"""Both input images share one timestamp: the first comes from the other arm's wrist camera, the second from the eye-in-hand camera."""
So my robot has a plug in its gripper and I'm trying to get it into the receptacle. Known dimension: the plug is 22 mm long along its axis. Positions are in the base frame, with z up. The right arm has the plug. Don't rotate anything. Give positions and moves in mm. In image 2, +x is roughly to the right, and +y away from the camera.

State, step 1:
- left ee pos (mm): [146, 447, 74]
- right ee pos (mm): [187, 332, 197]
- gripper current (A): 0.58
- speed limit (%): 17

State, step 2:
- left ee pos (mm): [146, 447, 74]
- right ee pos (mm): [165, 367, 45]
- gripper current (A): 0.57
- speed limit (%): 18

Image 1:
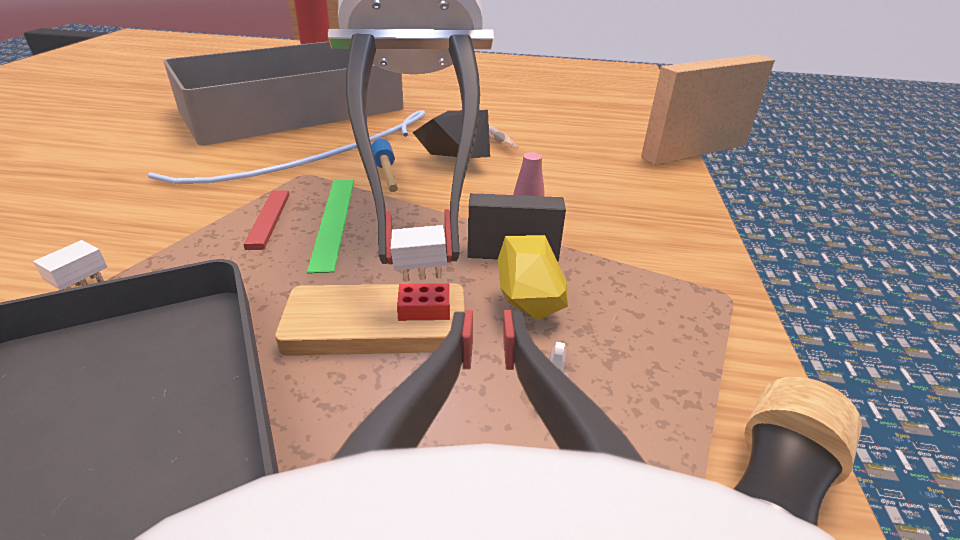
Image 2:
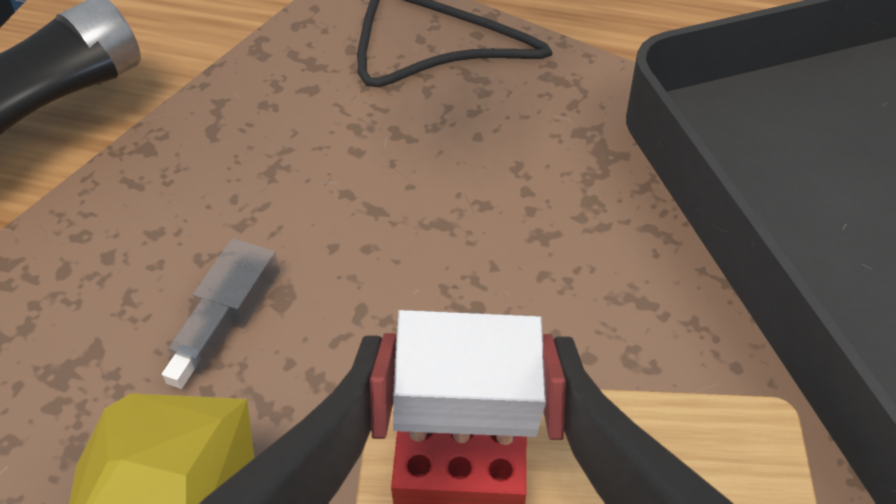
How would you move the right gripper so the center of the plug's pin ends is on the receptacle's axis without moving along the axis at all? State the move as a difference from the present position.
[0, 0, 0]
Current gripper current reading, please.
0.57 A
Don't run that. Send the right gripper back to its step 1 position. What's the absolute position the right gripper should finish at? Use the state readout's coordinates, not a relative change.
[187, 332, 197]
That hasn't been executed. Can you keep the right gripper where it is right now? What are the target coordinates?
[165, 367, 45]
